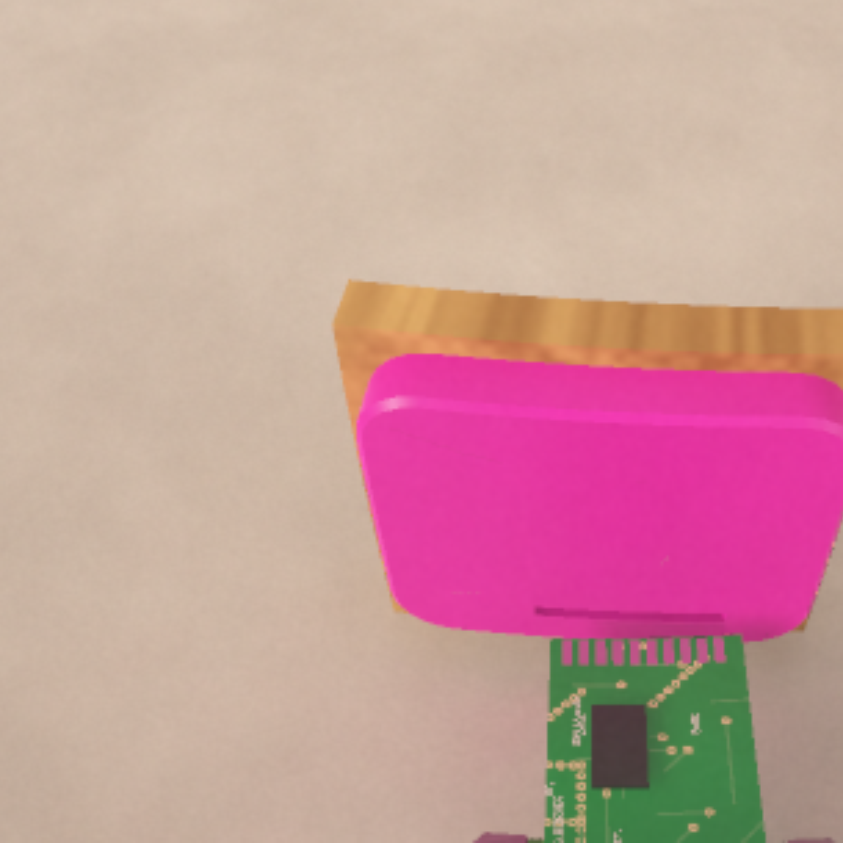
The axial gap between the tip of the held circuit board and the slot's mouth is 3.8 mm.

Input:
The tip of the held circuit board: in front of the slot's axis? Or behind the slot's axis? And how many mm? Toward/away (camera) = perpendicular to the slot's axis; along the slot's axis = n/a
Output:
0 mm
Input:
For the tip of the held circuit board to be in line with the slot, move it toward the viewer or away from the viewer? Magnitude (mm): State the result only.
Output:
0 mm
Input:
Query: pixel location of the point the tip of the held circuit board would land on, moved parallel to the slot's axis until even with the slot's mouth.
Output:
(646, 614)
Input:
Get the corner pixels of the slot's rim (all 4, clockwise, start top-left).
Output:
(534, 606), (725, 613), (723, 621), (534, 615)
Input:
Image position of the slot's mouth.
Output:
(629, 616)
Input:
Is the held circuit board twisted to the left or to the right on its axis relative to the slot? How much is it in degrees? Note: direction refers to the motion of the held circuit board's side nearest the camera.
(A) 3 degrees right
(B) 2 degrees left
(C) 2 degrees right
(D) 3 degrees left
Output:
D
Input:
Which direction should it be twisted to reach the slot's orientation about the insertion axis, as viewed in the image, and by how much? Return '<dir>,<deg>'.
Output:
clockwise,3
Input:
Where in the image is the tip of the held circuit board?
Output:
(646, 640)
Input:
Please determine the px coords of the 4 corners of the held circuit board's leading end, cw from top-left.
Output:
(550, 637), (741, 633), (740, 639), (551, 643)
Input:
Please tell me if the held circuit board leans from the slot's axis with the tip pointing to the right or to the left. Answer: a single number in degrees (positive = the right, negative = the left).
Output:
-2
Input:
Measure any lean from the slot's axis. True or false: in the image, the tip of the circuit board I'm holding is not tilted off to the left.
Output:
False
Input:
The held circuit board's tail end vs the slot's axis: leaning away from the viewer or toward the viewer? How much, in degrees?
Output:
0 degrees
